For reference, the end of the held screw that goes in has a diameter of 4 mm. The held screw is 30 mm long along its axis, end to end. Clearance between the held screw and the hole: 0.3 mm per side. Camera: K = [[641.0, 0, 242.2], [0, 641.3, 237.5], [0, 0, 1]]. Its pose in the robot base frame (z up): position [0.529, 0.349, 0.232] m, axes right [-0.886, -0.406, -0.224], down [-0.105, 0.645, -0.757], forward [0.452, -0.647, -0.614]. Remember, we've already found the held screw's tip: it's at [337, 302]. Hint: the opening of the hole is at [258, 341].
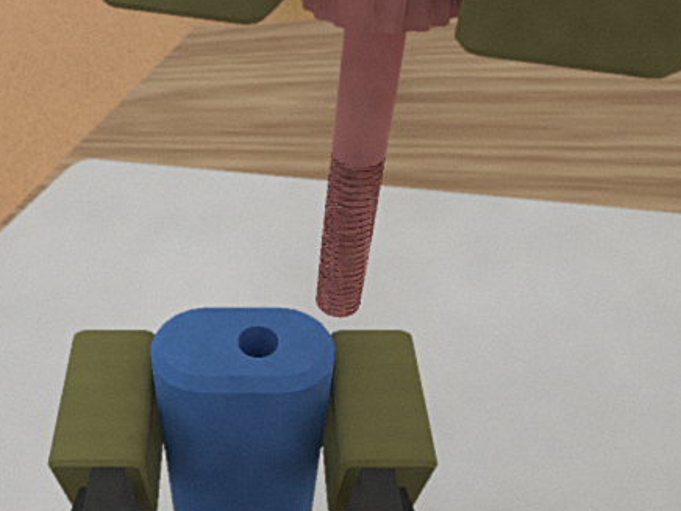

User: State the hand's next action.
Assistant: Shift the held screw 7.4 mm left and 6.6 mm away from the camera. Then push it straight in.
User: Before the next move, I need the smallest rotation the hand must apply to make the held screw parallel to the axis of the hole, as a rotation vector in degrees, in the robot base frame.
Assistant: [0, 0, 0]
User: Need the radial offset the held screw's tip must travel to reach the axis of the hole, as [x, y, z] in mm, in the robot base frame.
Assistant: [8.9, -4.0, 1.7]
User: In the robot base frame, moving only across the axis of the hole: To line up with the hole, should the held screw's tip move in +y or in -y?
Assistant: -y
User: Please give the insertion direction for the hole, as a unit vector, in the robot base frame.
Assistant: [0.21, 0.07, -0.97]
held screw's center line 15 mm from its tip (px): [357, 156]
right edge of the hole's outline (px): [278, 343]
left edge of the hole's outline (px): [237, 339]
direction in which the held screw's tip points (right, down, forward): [0.00, 0.76, 0.65]
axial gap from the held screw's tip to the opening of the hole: 13.9 mm
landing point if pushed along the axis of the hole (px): [324, 398]
